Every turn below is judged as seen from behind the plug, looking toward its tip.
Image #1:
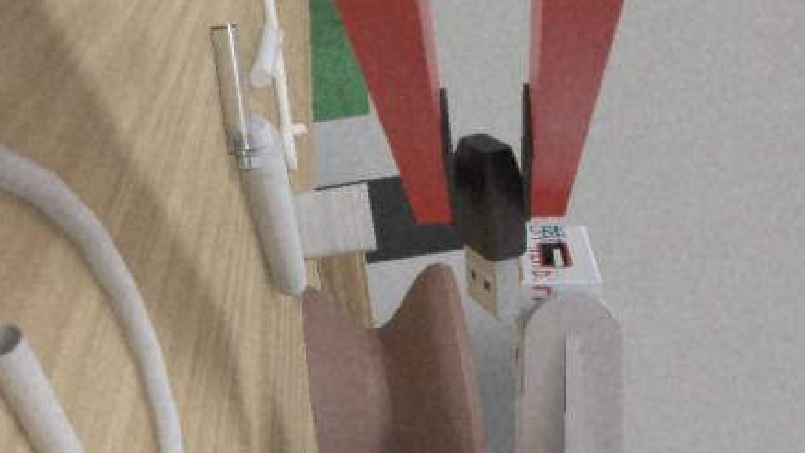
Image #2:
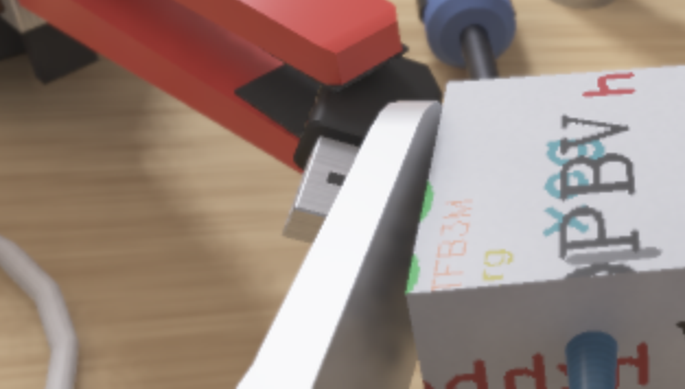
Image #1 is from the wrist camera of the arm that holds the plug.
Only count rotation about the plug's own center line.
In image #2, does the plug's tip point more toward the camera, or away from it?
toward

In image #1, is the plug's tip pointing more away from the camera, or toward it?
away

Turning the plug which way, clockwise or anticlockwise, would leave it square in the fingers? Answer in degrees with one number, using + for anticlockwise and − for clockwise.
-28
